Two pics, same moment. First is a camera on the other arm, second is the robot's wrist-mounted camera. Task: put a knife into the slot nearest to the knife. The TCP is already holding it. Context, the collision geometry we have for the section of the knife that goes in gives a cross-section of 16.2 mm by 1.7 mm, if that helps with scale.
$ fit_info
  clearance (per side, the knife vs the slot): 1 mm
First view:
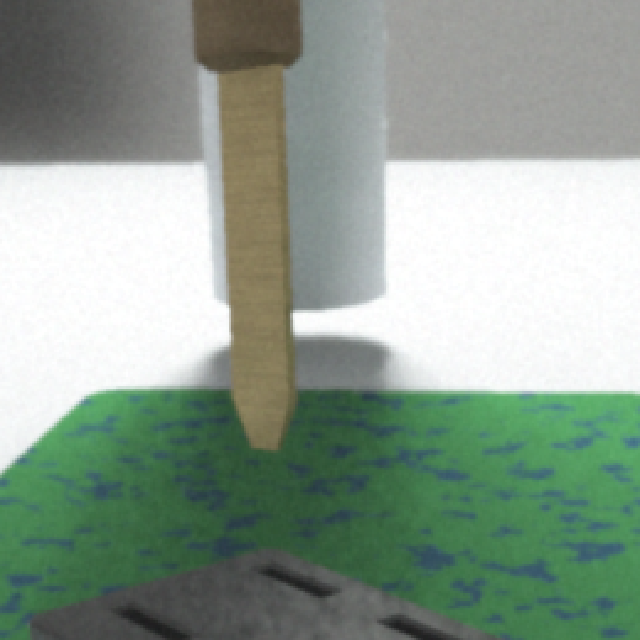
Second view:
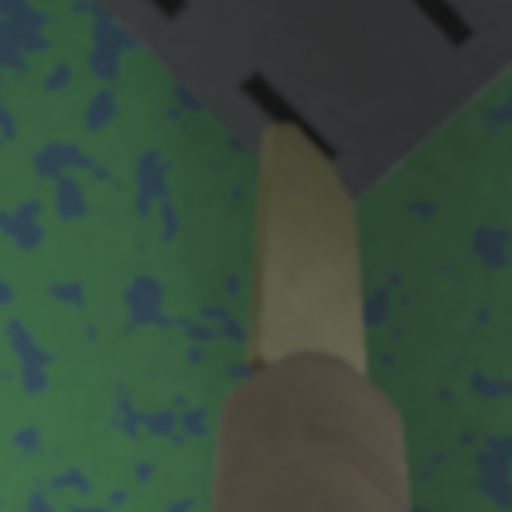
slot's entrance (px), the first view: [295, 579]
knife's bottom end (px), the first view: [266, 448]
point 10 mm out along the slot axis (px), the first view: [293, 523]
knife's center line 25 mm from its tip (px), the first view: [259, 291]
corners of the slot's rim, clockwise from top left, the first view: [254, 568], [272, 563], [338, 591], [320, 596]
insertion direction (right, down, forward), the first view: [0.03, 0.94, 0.35]
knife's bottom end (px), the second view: [309, 145]
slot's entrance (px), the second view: [289, 122]
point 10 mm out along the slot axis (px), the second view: [287, 140]
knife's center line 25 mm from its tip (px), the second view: [309, 235]
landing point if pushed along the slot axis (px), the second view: [313, 100]
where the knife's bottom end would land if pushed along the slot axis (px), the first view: [272, 586]

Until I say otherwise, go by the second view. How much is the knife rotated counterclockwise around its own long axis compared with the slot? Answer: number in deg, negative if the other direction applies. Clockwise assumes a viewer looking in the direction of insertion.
-3

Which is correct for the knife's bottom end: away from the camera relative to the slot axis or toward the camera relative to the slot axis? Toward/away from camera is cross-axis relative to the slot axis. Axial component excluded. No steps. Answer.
toward

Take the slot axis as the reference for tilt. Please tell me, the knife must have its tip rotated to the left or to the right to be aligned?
To the right.

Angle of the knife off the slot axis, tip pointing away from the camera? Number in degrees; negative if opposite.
-8

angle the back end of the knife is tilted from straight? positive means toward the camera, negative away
-8°
